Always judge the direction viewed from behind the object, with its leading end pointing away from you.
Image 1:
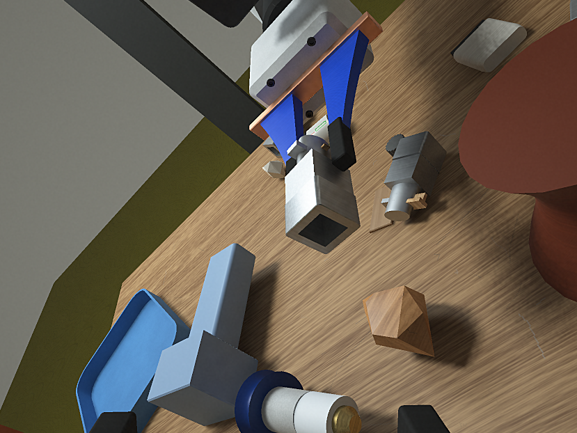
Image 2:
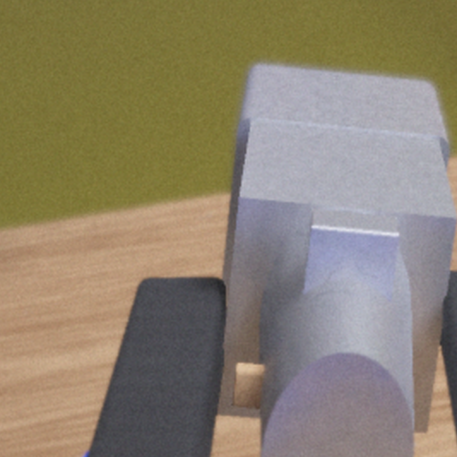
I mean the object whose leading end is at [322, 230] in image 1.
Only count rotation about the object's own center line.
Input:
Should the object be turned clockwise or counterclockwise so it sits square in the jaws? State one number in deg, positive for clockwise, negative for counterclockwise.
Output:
-7
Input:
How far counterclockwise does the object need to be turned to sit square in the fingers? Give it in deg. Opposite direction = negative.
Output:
+7
